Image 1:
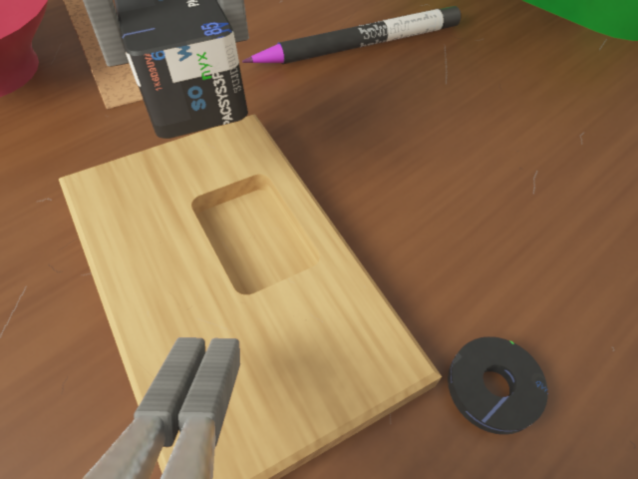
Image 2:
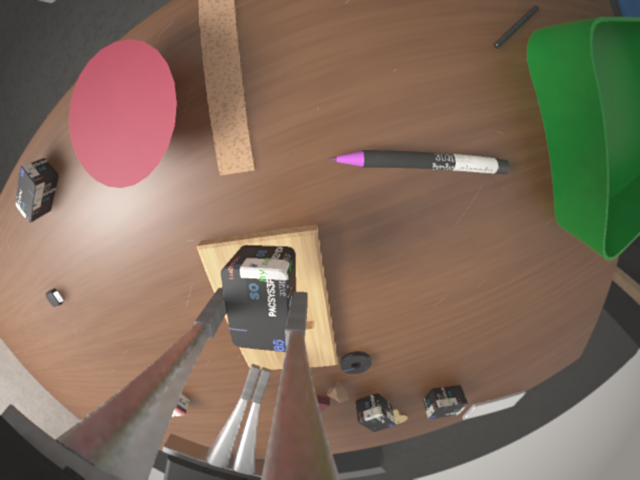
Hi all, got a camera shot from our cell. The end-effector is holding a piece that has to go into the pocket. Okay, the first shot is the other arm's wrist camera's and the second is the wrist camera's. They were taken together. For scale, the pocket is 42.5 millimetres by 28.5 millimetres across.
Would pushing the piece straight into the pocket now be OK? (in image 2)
Not yet. Tilt the piece's rear end 4° right and 7° away from the camera, pivoting on its leading end. Roll it 9° counterclockwise, as seen from its rear end. Move the piece 14.3 mm right and 35.5 mm away from the camera. Then slide it straight in.
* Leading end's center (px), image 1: [192, 94]
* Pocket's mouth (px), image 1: [253, 229]
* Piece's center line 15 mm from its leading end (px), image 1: [179, 49]
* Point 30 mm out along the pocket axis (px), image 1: [246, 163]
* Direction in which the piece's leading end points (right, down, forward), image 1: [0.05, 0.66, 0.75]
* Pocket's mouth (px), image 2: [290, 307]
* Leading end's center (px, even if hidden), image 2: [269, 284]
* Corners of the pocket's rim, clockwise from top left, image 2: [261, 283], [307, 279], [317, 328], [277, 331]
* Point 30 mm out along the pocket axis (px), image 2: [286, 341]
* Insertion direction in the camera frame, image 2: [-0.01, -0.44, 0.90]
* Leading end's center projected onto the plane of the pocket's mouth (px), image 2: [275, 257]
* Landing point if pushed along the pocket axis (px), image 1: [204, 154]
